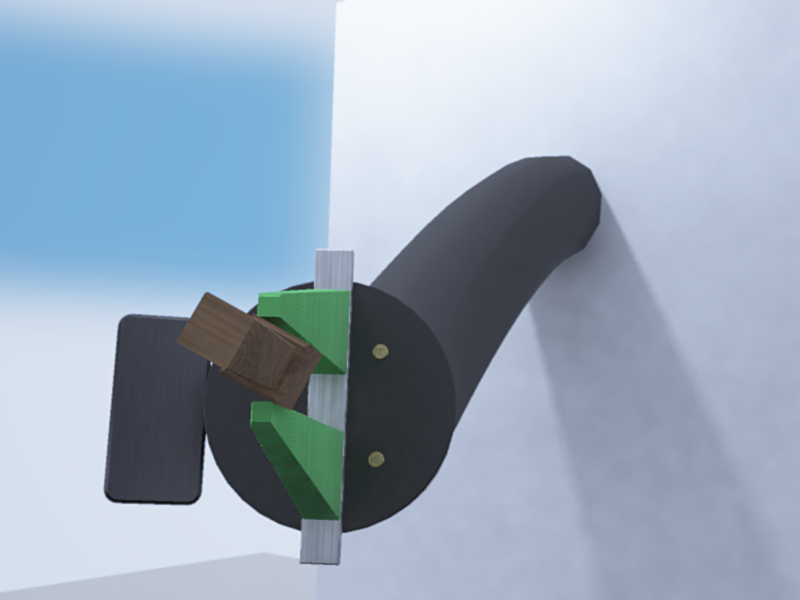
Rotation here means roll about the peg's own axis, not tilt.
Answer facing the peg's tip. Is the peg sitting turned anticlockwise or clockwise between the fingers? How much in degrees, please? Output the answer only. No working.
27° clockwise
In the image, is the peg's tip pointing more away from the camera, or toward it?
Toward
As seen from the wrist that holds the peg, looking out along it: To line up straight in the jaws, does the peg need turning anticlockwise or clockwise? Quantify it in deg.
27° clockwise
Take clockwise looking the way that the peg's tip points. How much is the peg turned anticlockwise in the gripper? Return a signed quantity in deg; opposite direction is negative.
+27
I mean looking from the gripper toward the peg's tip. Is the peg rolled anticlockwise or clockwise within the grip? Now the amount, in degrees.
27° anticlockwise
